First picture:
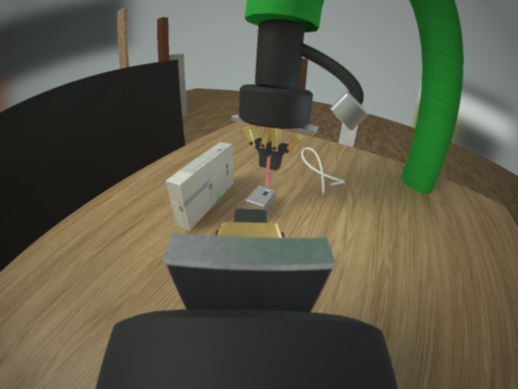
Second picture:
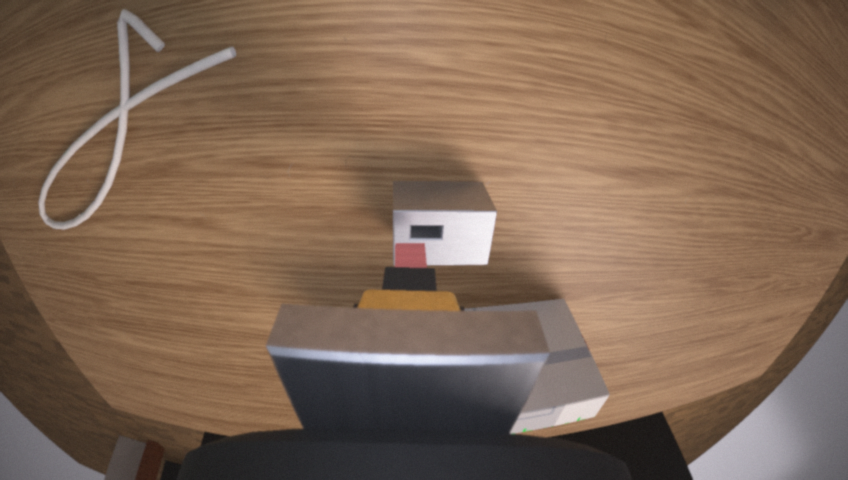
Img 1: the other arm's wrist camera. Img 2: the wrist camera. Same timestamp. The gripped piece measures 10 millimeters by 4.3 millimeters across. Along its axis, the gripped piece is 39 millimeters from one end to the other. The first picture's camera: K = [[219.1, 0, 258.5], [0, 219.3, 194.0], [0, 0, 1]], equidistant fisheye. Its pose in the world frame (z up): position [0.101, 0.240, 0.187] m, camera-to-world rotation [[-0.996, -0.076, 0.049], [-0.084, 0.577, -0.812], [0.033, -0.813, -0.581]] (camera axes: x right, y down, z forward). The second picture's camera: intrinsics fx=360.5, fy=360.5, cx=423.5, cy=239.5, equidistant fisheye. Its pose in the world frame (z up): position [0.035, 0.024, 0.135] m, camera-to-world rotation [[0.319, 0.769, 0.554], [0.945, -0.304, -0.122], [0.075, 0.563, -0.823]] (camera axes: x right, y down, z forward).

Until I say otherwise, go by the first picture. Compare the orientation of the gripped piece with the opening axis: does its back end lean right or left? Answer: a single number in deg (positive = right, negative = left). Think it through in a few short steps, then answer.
Leading end at [268, 184]
30 mm back along its center line: [269, 163]
If it were straight, that would be at [269, 163]
The difference has a component of 0.4 px right
At about 0.82 px/mm, that's 0.4 / 0.82 = 0.5 mm
Its back end leans asin(0.5 / 30) = 1° that way, so its leading end points left
Final answer: +1
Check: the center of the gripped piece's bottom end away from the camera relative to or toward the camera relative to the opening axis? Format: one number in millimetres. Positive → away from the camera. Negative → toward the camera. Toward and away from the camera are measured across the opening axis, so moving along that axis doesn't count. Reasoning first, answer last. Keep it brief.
The first picture: leading end at [268, 184], opening at [265, 192]
The second picture: leading end at [409, 248], opening at [426, 232]
Let g be the gap along the axis, d the offset away from the first picture's camera, and s the offset to the right in the first picture
s ≈ 2.3 mm
In the first picture it looks 11.1 mm out along the axis: 0.82 g + 0.57 d = 11.1
In the second picture it looks -6.3 mm across the axis (right is positive): -0.98 d - 0.22 s = -6.3
Solving: g = 9.4 mm, d = 5.9 mm
Final answer: +5.9
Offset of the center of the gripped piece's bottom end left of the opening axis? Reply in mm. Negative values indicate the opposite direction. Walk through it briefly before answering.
Leading end at [268, 184], opening at [265, 192]
Gap along the axis ≈ 9.4 mm
Pushed straight in, it lands at [267, 190]
Its miss has a component of 1.8 px right
Scale that way ≈ 0.77 px/mm
Offset = 1.8 / 0.77 = 2.3 mm
Final answer: -2.3
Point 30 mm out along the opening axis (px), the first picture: [266, 172]
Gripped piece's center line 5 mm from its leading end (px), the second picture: [410, 256]
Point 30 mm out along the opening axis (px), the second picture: [434, 287]
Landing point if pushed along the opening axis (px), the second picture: [408, 233]
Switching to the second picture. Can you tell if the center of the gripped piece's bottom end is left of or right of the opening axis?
Left
